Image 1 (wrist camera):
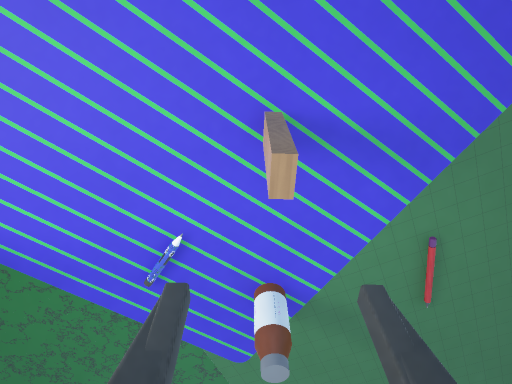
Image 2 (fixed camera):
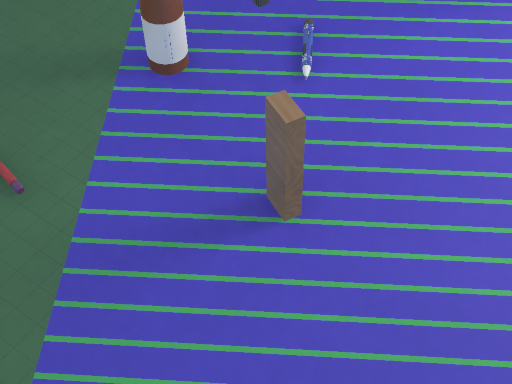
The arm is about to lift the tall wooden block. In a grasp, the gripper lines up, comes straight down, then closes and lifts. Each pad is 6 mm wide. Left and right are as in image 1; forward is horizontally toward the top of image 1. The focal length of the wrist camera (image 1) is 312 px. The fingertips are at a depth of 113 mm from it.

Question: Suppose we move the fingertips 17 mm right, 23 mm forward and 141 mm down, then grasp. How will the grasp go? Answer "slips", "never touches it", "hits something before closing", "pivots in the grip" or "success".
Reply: never touches it
